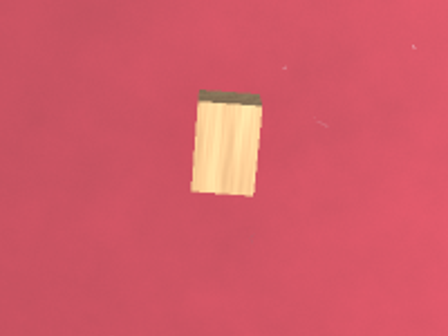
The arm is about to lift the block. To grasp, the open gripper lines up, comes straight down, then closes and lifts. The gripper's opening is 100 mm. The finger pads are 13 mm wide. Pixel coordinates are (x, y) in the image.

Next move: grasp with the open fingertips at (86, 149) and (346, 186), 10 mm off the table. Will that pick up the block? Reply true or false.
true
